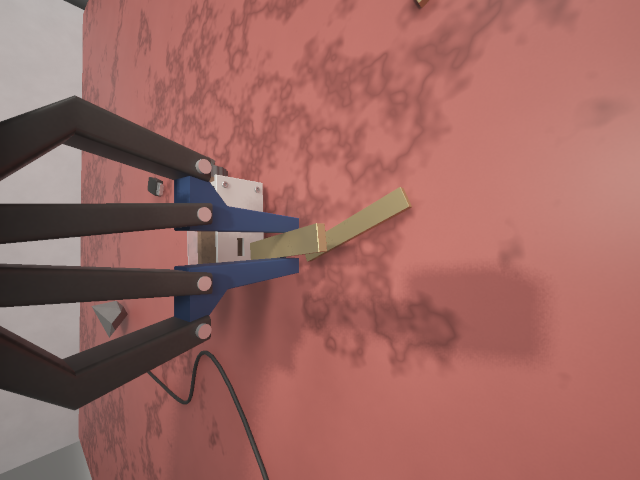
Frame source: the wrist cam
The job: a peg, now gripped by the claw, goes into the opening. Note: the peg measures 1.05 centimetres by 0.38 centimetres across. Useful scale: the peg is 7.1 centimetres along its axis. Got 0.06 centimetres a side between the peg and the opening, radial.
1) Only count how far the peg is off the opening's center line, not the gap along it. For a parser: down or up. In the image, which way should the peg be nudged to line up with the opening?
up
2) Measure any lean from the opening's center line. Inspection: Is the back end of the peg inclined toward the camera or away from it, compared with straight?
The back end is inclined 15° toward the camera.
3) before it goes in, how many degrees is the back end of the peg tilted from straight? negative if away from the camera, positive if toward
+15°
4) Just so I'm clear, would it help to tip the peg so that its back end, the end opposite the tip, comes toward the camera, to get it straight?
No
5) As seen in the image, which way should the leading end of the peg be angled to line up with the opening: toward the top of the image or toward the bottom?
top
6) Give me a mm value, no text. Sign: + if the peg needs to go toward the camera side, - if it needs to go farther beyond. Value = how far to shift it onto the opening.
-5.0
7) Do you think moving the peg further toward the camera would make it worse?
Yes
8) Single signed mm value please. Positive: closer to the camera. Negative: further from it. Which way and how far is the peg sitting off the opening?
5.0
